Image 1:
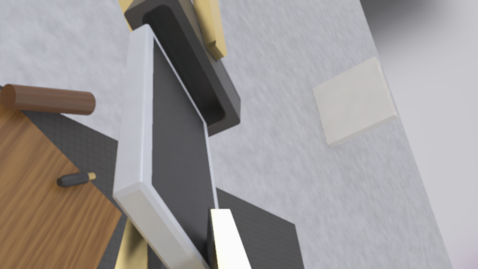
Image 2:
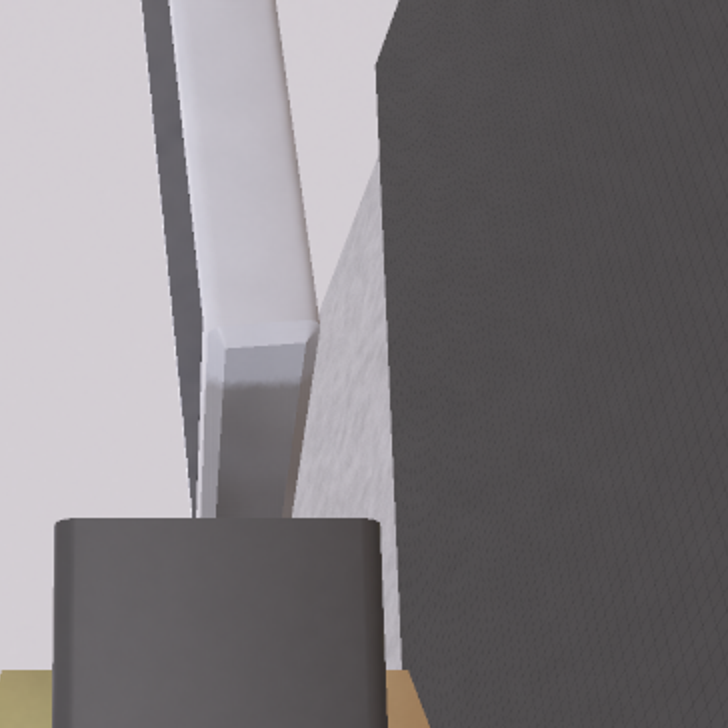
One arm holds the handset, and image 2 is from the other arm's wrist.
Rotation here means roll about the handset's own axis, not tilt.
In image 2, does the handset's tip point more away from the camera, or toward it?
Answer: Toward

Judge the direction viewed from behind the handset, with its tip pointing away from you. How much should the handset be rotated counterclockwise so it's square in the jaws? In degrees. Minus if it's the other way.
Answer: -29

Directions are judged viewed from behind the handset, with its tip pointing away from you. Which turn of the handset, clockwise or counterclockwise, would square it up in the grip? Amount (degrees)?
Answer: Clockwise, 29°
